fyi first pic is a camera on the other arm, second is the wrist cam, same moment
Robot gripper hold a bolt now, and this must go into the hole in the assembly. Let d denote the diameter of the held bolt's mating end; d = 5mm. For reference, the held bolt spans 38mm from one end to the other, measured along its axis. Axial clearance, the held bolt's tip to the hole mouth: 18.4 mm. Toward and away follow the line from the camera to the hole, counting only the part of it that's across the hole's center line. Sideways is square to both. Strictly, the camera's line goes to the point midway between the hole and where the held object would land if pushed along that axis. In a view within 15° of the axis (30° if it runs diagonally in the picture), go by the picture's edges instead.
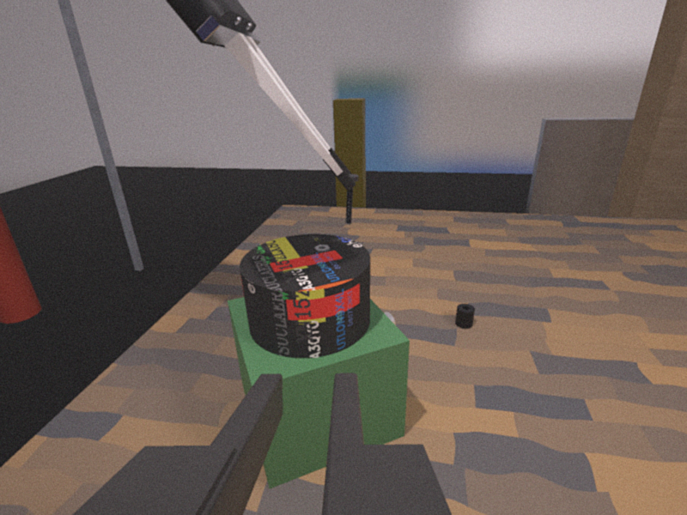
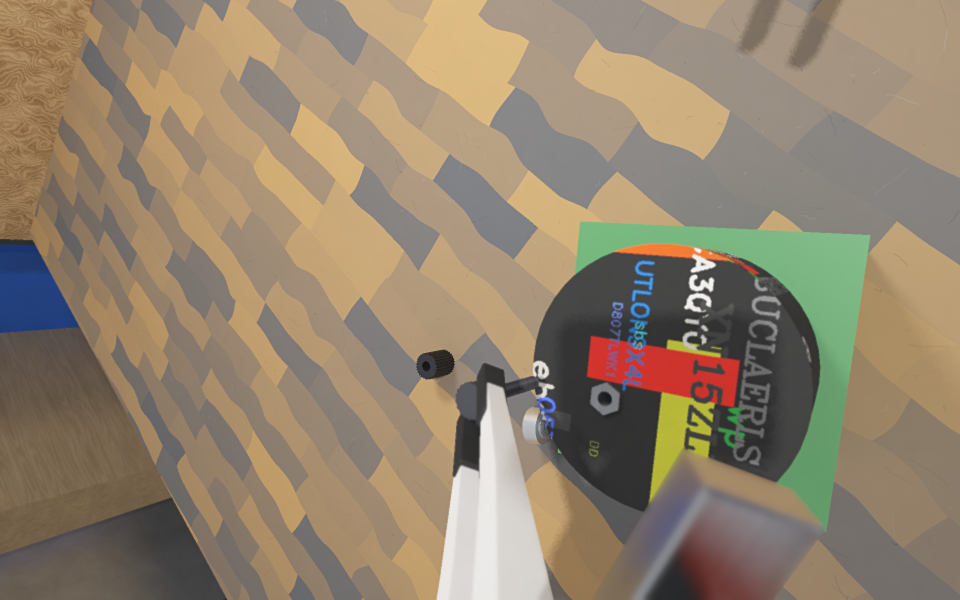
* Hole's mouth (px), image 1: (322, 247)
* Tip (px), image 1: (348, 223)
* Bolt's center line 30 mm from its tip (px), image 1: (350, 185)
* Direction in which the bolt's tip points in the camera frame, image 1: [-0.04, 0.92, 0.39]
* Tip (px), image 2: (533, 382)
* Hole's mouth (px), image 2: (604, 398)
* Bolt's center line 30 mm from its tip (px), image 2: (484, 397)
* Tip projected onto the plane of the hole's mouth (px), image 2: (555, 374)
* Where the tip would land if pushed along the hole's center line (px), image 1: (348, 245)

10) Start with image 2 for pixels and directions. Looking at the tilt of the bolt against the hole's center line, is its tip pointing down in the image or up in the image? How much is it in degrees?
Down, 2°

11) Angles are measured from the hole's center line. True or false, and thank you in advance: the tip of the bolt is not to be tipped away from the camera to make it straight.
False

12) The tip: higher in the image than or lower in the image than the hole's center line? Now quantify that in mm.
Higher, 16 mm

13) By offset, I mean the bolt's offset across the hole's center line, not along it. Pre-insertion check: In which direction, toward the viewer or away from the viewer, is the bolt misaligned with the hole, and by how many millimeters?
Away from the viewer, 15 mm

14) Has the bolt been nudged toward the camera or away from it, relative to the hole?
Away from it

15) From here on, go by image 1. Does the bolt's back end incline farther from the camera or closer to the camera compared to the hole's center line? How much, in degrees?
Farther, 2°
